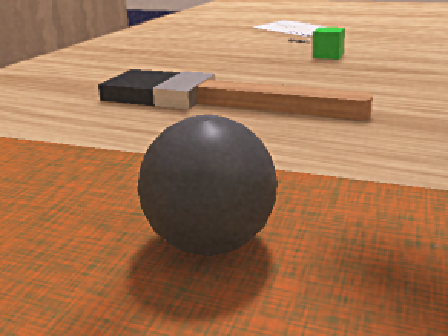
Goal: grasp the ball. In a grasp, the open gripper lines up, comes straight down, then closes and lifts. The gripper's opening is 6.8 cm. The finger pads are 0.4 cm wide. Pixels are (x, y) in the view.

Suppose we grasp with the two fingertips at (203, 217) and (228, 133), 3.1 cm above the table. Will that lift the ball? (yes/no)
yes
